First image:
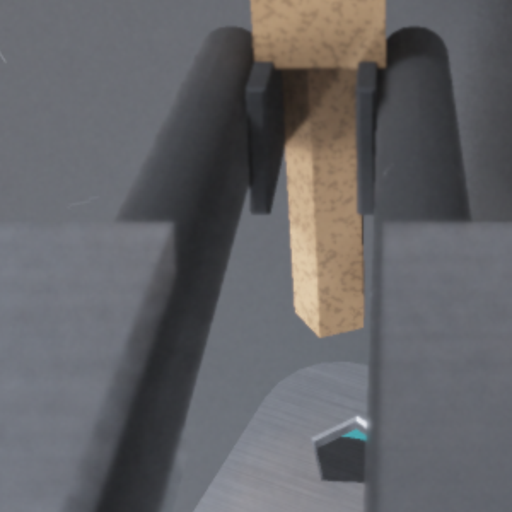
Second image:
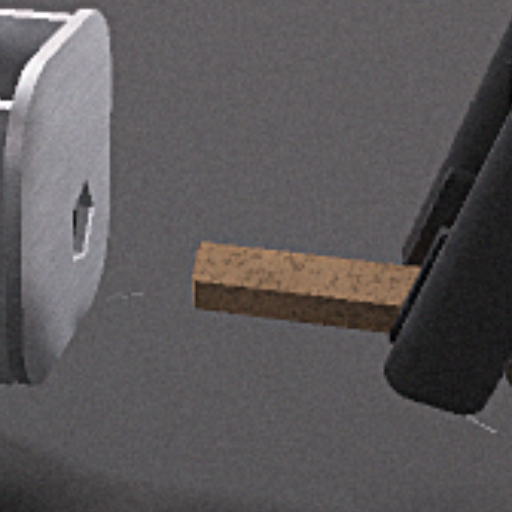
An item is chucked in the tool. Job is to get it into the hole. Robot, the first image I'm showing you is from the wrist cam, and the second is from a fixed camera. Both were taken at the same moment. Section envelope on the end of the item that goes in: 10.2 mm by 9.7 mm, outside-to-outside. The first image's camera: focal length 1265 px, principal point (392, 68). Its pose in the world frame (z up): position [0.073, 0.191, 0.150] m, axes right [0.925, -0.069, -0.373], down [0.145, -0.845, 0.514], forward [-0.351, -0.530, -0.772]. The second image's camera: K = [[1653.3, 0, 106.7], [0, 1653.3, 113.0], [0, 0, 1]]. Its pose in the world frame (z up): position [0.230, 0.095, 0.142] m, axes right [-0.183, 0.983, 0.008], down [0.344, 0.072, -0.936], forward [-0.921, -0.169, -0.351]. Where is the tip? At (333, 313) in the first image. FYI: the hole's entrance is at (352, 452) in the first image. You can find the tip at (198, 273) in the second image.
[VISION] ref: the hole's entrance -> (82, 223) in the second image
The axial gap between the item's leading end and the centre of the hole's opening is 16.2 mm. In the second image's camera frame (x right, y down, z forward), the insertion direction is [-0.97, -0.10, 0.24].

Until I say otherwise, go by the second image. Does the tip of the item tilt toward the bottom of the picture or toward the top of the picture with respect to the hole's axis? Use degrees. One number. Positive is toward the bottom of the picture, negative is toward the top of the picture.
0
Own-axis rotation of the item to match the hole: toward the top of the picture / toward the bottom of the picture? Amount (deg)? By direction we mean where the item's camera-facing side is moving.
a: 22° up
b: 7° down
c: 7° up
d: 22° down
a
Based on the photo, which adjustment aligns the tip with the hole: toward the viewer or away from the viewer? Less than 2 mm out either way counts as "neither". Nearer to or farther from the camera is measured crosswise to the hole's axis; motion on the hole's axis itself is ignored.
toward
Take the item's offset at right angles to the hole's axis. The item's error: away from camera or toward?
Away from the camera.
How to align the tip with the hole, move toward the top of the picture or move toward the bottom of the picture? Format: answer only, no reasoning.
up
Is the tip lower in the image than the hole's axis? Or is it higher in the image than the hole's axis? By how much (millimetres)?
lower, 5 mm
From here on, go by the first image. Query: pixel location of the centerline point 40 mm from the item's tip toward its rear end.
(324, 79)
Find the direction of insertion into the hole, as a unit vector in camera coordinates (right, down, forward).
[0.00, 0.83, 0.55]
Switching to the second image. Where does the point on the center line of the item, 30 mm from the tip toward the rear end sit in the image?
(400, 297)
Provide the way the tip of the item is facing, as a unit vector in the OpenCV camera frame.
[-0.97, -0.10, 0.24]
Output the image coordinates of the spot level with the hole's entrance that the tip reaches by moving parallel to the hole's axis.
(93, 260)
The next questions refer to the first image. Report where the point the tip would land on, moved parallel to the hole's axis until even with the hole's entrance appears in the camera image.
(336, 393)
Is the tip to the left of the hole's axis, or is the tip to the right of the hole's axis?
left
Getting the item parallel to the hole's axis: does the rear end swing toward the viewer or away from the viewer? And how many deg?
0°
